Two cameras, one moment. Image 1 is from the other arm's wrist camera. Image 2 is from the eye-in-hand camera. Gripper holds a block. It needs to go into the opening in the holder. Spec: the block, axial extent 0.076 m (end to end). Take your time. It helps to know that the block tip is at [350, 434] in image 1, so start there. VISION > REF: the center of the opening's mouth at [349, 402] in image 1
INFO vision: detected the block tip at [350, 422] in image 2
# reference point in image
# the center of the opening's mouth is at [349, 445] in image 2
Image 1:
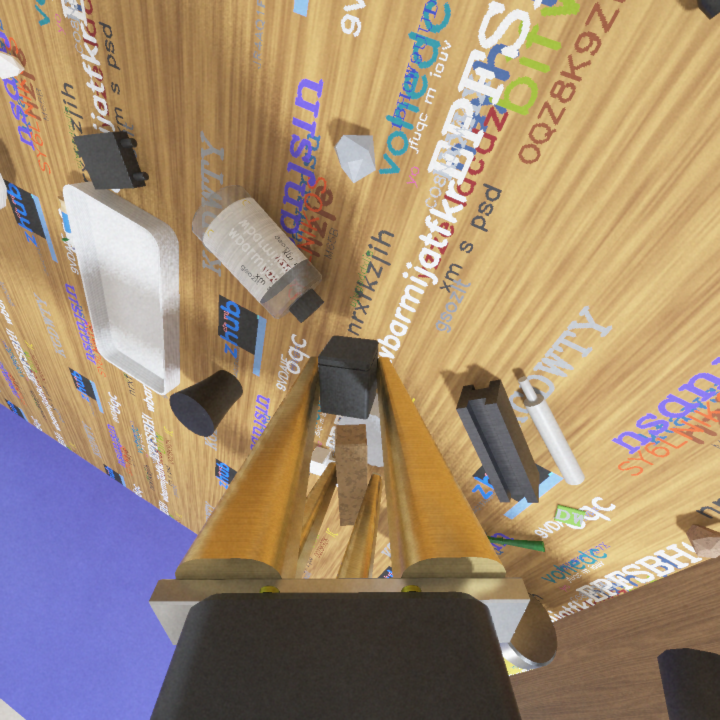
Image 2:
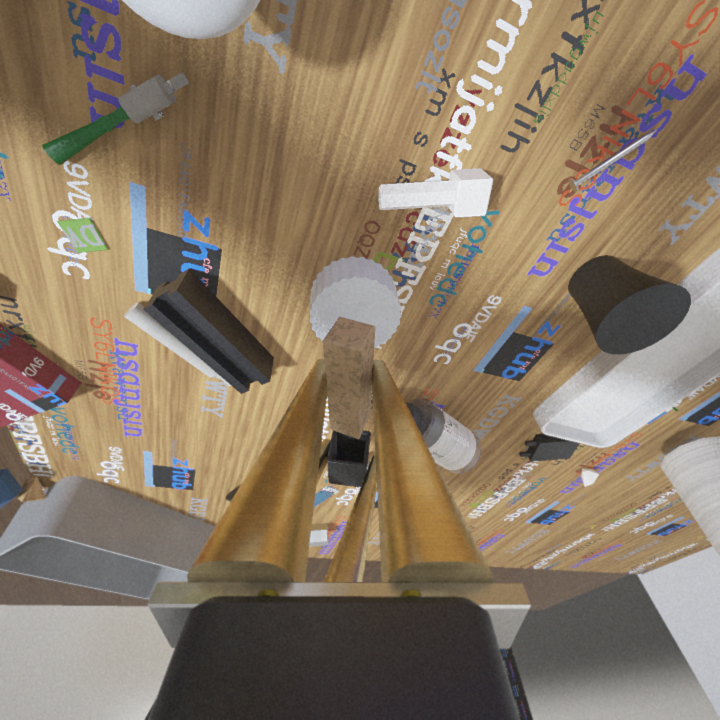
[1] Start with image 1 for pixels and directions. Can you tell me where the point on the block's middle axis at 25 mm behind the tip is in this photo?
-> [351, 463]

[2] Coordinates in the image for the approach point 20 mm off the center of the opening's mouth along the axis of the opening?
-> [349, 429]

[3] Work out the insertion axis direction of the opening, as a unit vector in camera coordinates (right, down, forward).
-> [0.01, -0.87, -0.49]

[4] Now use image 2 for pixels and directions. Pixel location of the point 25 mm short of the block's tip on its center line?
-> [350, 398]

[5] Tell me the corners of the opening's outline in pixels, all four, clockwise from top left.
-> [336, 430], [366, 434], [363, 462], [331, 458]

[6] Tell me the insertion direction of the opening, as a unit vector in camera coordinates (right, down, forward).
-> [-0.04, 0.67, 0.74]

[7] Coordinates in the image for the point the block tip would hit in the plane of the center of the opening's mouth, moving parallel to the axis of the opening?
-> [349, 443]

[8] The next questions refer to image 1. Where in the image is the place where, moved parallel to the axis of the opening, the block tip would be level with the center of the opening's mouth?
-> [350, 400]

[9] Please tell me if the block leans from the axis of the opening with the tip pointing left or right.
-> left

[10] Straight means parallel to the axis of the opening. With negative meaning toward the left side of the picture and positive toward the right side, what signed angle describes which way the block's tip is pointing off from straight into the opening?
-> -2°

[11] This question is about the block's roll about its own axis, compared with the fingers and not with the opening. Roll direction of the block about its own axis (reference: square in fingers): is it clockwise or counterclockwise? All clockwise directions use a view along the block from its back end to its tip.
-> clockwise

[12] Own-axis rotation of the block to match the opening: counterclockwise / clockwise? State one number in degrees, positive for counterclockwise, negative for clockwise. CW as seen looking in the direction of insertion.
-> 15
